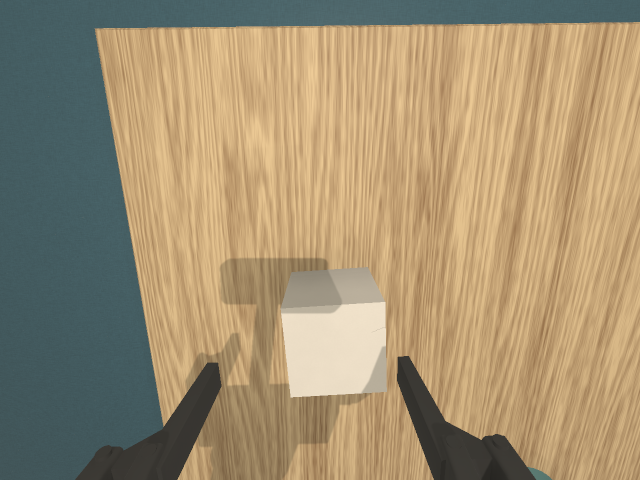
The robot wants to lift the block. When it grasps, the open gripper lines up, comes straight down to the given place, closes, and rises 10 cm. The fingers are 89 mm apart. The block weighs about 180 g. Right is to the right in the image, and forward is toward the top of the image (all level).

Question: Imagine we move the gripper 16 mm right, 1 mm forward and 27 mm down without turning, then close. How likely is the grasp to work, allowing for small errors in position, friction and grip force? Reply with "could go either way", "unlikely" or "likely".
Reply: likely

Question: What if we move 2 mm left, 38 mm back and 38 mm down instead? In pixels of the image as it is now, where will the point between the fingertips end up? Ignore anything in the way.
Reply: (308, 380)

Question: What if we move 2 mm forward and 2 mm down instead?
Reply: (308, 365)

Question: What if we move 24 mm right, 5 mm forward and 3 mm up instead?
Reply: (356, 367)

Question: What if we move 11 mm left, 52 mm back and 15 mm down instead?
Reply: (292, 429)
